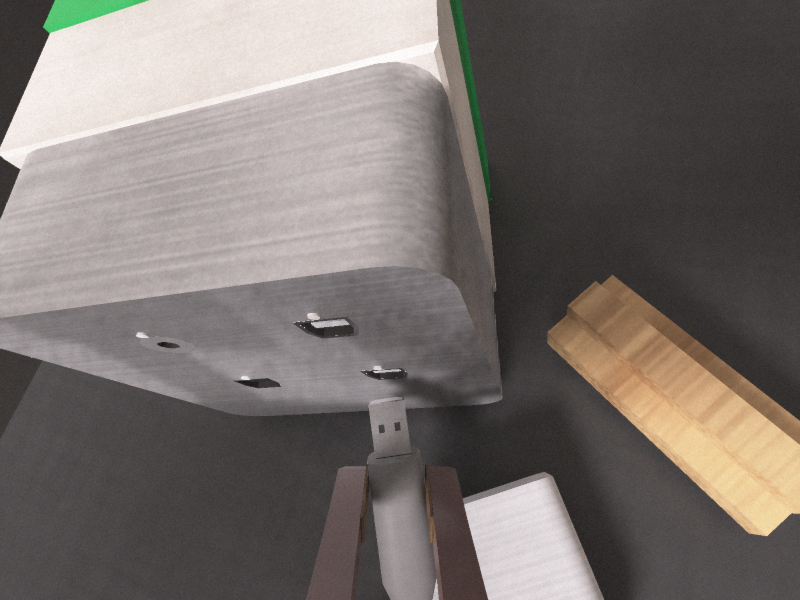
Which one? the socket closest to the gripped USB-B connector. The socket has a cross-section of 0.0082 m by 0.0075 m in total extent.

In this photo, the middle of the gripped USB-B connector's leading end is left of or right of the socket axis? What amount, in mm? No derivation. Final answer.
0.0 mm
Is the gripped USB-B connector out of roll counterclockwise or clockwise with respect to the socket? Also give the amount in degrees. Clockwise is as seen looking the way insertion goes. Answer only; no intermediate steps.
16° clockwise
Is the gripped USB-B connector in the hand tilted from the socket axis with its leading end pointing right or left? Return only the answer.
left
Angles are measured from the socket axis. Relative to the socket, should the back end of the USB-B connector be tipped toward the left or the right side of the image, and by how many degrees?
Toward the left side, 8 degrees
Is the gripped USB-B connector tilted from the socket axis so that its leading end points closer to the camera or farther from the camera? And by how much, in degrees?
17° closer
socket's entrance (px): (386, 374)
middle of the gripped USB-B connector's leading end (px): (386, 399)
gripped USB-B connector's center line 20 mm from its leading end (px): (398, 489)
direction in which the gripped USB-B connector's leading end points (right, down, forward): [-0.14, -0.98, 0.11]
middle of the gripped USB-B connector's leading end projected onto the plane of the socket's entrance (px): (386, 374)
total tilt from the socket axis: 19°
